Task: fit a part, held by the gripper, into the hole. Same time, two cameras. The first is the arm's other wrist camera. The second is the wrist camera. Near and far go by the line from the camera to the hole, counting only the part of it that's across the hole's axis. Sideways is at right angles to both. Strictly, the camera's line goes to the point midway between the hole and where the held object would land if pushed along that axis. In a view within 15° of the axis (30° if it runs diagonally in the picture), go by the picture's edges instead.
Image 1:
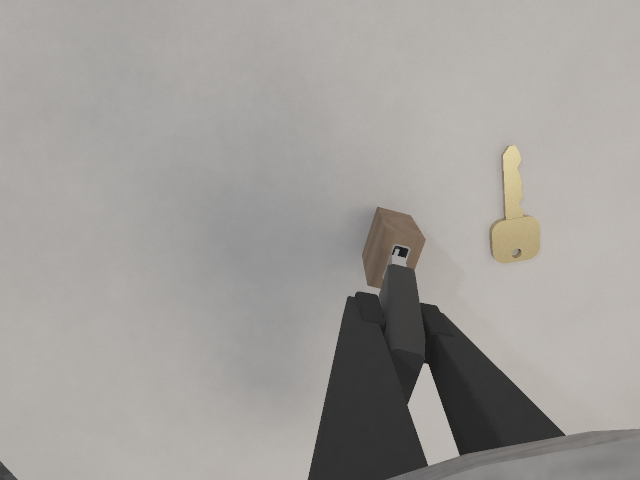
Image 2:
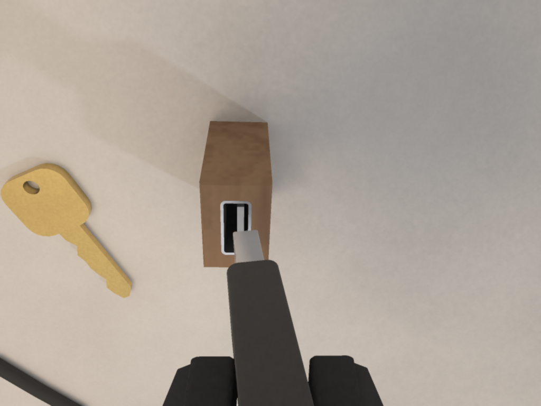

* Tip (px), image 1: (393, 272)
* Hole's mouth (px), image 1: (396, 263)
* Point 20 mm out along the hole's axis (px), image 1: (406, 290)
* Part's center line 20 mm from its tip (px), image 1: (395, 305)
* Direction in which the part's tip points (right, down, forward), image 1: [0.14, -0.37, 0.92]
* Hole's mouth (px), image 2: (235, 228)
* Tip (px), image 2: (246, 257)
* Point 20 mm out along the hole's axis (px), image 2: (232, 301)
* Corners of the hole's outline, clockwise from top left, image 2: (223, 203), (248, 203), (247, 252), (224, 252)
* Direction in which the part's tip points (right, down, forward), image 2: [-0.14, -0.50, 0.86]
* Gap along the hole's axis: 8.6 mm
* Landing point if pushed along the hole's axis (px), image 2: (246, 229)
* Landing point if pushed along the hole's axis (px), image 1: (390, 261)
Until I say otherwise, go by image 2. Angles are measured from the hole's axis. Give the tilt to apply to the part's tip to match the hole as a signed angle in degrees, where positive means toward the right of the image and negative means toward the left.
+6°
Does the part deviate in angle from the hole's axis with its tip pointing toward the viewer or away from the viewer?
Away
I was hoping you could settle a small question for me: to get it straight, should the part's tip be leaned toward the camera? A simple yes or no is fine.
Yes
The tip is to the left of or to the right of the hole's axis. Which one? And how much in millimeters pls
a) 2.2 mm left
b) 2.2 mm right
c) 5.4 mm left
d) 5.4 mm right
b
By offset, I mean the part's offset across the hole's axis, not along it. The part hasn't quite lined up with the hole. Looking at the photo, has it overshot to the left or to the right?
It has overshot to the right.
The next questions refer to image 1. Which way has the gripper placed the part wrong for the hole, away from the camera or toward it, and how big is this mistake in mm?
Toward the camera, 1.3 mm.
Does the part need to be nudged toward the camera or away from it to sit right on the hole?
Away from it
